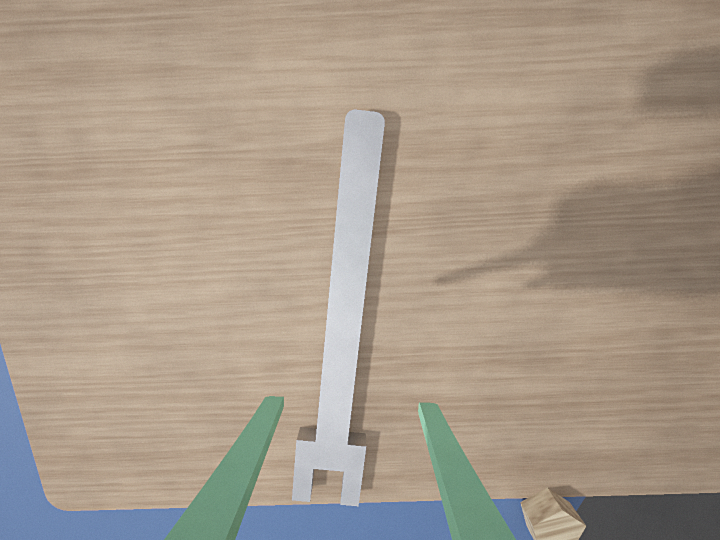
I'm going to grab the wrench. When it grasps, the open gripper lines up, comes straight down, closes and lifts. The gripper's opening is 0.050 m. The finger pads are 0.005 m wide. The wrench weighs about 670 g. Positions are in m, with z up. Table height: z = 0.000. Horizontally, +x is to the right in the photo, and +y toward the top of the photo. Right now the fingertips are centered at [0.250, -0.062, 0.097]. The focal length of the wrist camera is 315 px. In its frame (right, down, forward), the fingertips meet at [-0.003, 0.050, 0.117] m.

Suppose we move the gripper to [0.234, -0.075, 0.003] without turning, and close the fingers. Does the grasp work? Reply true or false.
true

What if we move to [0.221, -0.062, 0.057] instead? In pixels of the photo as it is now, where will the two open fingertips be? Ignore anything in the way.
[246, 351] and [347, 355]

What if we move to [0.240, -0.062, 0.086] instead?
[266, 382] and [389, 387]

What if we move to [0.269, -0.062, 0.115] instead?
[333, 436] and [491, 443]

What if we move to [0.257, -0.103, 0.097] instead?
[309, 492] and [434, 497]
